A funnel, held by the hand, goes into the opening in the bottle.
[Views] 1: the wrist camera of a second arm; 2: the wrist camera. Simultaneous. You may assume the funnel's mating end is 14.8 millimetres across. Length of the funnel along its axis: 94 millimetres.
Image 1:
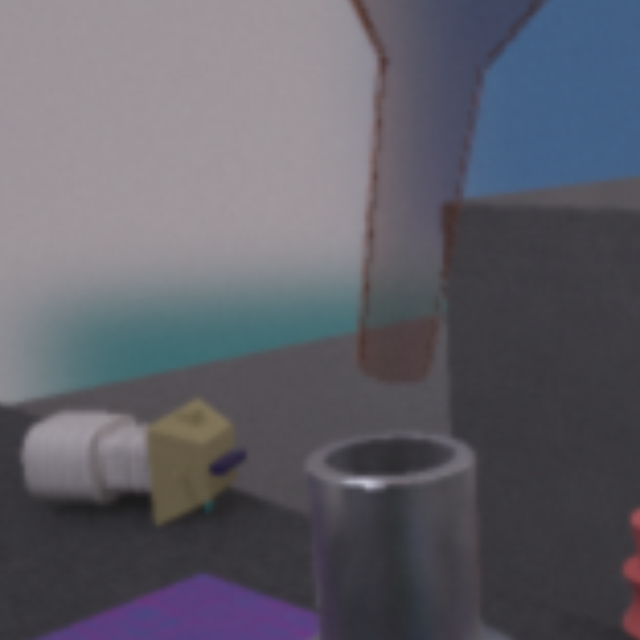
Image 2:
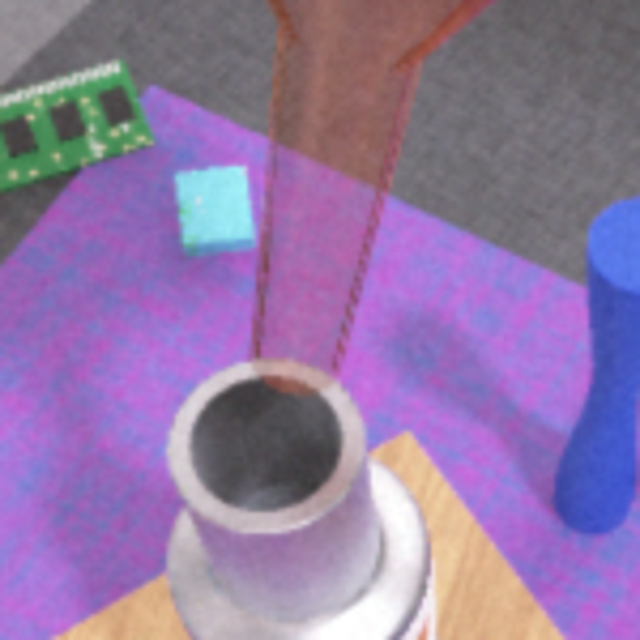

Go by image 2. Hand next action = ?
Swing the funnel's tail end 16° to the left and 9° nearer to the camera, pivoting on its bottom. Shift the funnel 6.5 mm to the left. Then push it straight in.
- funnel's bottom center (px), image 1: (393, 365)
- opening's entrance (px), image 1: (390, 456)
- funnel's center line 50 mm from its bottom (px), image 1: (434, 37)
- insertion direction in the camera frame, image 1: [0.05, 0.97, 0.26]
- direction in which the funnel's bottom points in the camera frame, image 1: [-0.12, 0.85, 0.51]
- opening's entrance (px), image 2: (266, 442)
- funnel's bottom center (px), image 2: (295, 360)
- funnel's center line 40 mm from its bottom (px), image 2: (343, 89)
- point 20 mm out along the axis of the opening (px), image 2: (243, 365)
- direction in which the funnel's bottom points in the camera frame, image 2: [-0.23, 0.55, 0.81]
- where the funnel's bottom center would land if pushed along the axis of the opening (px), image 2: (309, 424)
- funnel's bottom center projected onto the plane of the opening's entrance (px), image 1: (398, 467)
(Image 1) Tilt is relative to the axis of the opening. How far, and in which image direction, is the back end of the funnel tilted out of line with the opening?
9° to the right
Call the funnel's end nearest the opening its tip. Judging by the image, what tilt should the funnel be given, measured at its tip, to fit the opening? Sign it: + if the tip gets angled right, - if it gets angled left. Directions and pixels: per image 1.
9°
